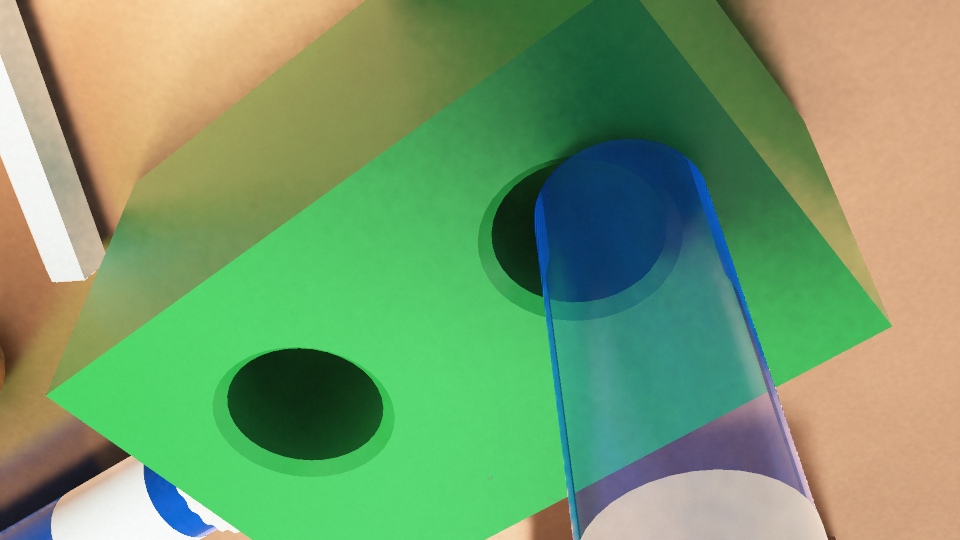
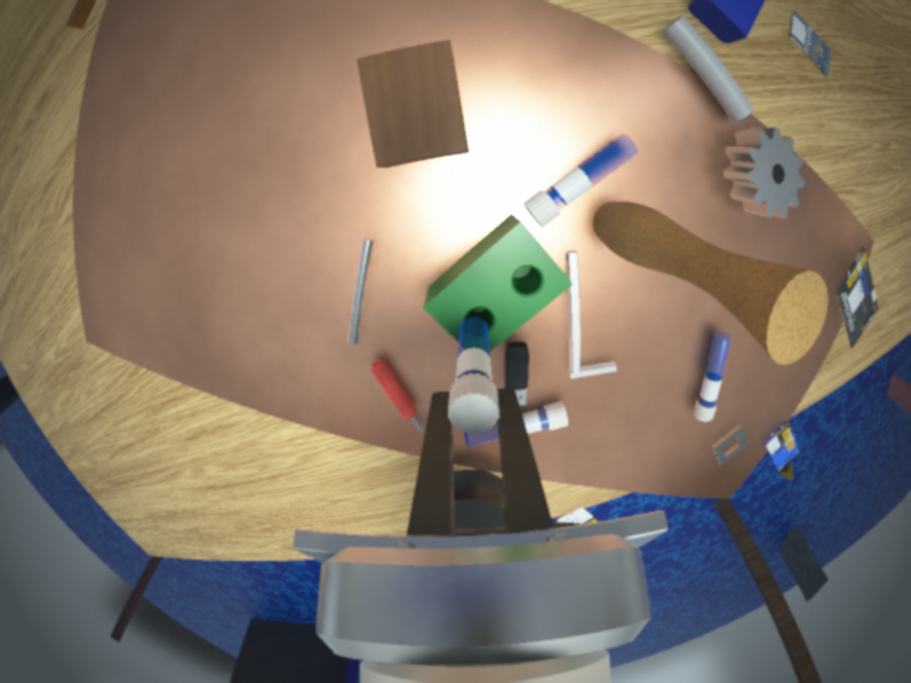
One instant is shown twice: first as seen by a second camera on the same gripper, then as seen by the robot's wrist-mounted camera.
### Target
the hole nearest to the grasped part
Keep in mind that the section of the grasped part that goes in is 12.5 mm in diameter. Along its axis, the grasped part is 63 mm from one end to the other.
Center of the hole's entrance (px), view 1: (579, 242)
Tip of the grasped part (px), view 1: (620, 206)
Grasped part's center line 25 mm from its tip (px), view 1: (678, 465)
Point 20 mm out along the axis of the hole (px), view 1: (602, 439)
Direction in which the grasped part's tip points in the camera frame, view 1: [-0.03, -0.62, 0.79]
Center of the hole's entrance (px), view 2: (479, 321)
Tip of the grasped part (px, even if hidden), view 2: (473, 329)
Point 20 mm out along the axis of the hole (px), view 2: (481, 341)
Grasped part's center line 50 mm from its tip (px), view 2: (473, 390)
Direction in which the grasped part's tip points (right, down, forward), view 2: [0.05, -0.44, 0.90]
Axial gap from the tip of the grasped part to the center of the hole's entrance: 0.03 cm
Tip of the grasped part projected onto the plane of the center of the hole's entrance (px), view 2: (473, 328)
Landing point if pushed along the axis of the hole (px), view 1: (619, 203)
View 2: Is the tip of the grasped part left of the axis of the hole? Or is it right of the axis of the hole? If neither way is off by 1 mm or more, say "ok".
Left
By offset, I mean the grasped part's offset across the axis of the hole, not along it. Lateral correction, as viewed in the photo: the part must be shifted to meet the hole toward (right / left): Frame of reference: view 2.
Right
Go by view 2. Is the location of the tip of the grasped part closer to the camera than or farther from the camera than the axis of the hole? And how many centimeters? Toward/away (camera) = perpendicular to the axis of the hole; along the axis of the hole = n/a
Farther, 0.33 cm
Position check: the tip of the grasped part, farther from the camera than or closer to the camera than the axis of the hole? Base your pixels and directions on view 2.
Farther
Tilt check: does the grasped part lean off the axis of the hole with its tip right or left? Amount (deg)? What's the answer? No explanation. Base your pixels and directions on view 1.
Left, 2 degrees
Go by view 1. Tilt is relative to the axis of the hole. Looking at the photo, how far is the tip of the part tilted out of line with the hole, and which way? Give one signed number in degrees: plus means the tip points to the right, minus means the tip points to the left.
-2°
